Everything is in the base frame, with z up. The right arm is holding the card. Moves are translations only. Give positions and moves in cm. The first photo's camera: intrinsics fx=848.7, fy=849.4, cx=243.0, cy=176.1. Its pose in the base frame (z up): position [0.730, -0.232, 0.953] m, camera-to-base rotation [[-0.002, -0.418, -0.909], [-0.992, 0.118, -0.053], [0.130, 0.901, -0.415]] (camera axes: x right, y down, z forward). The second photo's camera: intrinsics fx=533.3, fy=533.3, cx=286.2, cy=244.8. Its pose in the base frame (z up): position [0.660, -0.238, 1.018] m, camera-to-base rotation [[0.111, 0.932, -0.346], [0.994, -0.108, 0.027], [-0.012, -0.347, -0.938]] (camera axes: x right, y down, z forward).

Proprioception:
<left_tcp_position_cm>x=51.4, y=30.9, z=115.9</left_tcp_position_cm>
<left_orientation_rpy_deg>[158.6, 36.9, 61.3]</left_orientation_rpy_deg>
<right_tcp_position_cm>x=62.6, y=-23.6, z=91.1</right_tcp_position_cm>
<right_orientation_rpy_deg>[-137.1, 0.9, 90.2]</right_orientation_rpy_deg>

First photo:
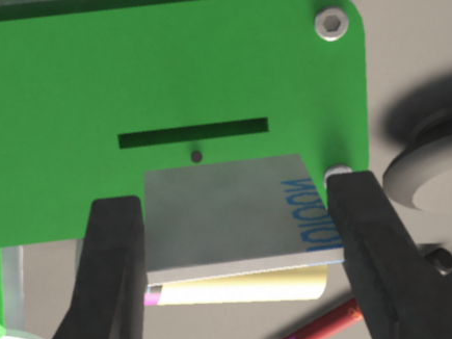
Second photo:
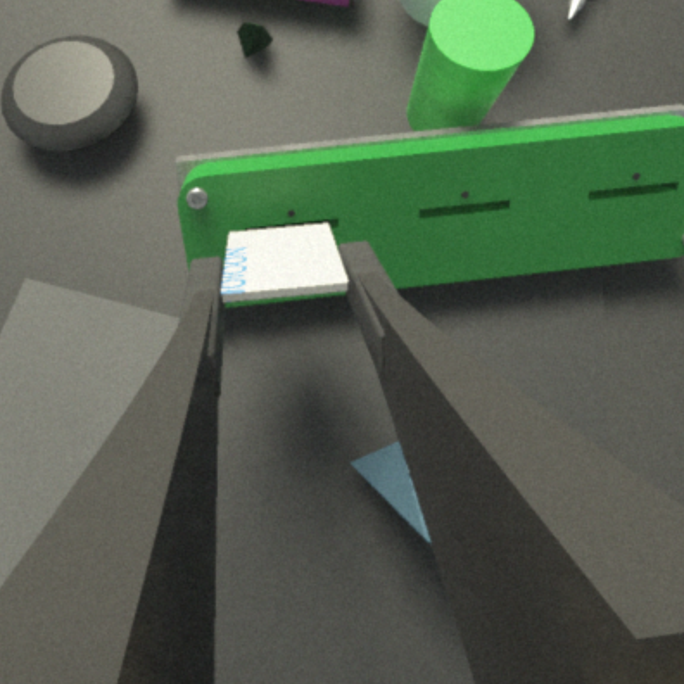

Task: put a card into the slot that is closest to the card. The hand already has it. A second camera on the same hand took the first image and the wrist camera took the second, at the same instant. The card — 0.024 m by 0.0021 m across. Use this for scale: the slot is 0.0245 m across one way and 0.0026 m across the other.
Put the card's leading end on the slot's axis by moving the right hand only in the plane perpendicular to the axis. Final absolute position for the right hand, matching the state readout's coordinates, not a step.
x=62.8, y=-23.2, z=90.9
